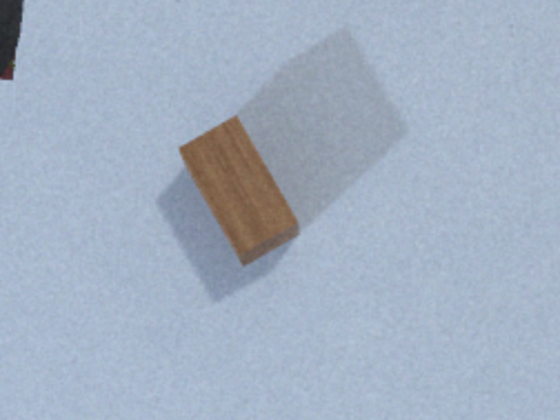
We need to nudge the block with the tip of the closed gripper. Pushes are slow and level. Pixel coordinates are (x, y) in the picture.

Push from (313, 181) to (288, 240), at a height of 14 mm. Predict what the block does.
It slides, and turns clockwise by about 20° (seen from above).
